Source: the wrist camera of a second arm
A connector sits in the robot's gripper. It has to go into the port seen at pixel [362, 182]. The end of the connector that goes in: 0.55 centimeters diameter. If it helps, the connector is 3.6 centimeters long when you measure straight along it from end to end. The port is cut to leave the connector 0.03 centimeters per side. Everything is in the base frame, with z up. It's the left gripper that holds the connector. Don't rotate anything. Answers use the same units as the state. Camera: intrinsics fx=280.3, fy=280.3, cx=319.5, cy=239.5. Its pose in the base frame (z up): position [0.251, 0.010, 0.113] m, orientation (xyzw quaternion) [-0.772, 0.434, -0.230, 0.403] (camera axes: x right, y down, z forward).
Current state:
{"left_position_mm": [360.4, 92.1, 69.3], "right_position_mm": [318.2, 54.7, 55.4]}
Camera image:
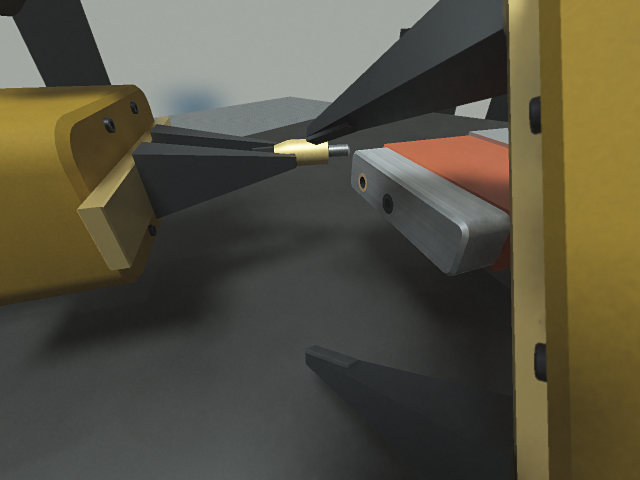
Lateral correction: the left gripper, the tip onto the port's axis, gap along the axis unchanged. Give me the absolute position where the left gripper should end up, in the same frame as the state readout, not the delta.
[354.1, 84.5, 55.6]
